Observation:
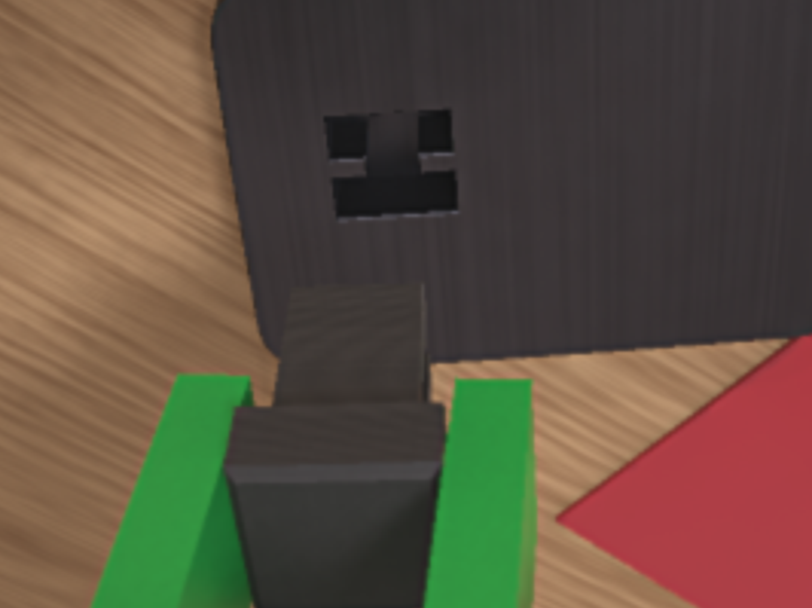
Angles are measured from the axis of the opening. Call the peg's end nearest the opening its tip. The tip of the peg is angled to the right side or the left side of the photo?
It is angled to the right side.
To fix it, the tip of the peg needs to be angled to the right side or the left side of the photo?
It needs to be angled to the left side.
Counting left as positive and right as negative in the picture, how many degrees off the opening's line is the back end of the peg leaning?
3°
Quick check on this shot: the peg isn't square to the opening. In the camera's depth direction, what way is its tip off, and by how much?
Away from the camera, 3°
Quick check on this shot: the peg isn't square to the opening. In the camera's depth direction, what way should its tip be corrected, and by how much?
Toward the camera, 3°
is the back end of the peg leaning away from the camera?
no
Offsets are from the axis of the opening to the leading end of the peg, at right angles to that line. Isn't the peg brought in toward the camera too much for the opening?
Yes
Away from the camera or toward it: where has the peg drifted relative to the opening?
Toward it
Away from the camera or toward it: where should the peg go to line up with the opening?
Away from it
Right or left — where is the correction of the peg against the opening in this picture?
Right
